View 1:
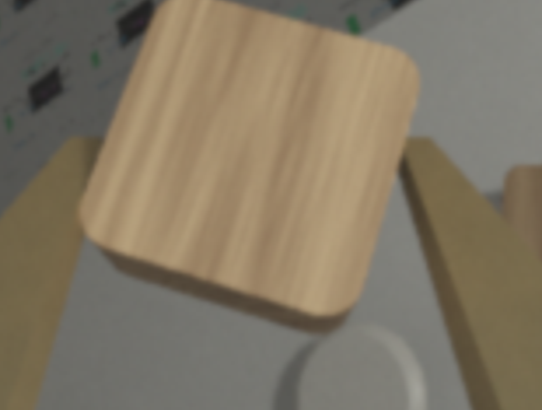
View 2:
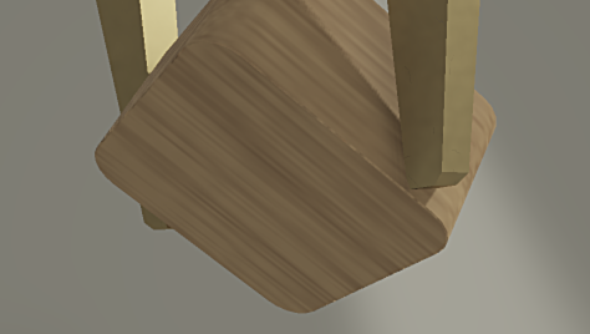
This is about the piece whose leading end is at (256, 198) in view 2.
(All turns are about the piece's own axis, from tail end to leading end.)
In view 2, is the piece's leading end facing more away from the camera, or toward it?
toward
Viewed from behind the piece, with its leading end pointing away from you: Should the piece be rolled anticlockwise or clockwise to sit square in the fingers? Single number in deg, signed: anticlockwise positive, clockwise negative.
18
